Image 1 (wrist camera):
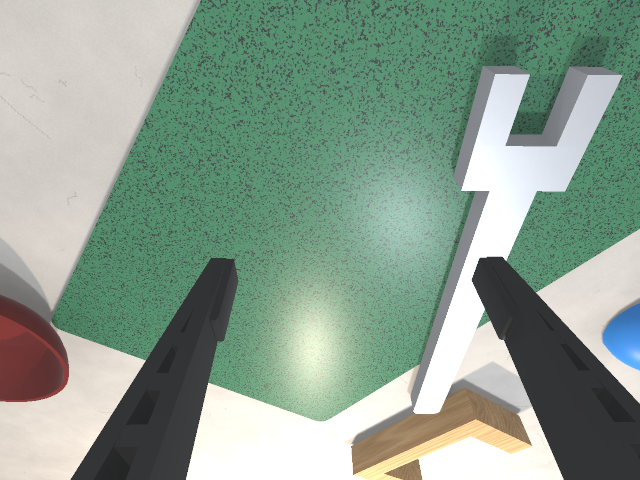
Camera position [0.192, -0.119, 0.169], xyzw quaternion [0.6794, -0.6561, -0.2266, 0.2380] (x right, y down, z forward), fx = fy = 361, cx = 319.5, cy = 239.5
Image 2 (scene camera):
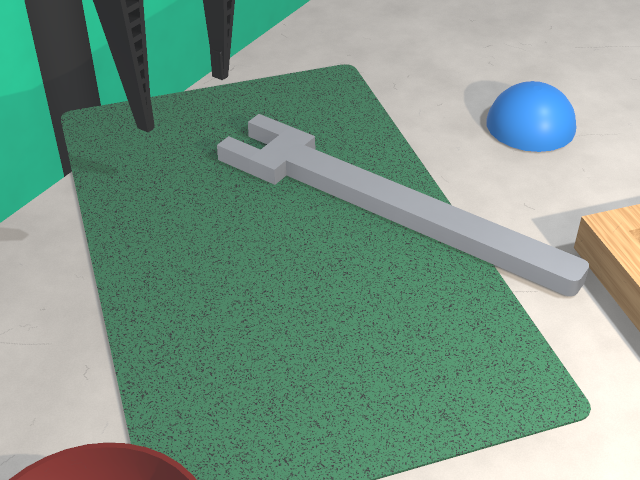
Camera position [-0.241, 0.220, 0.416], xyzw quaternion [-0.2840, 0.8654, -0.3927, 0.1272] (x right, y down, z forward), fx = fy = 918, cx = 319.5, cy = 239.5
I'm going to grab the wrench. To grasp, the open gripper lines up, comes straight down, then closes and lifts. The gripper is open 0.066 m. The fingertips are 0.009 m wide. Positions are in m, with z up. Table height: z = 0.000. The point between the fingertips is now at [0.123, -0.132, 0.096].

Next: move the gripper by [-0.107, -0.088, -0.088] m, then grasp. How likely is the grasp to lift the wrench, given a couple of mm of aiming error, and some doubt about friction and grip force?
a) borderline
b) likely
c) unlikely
b

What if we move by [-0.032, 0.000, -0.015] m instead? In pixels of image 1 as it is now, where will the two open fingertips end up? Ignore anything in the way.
[253, 305] and [434, 304]

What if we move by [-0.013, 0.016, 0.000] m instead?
[186, 300] and [407, 298]
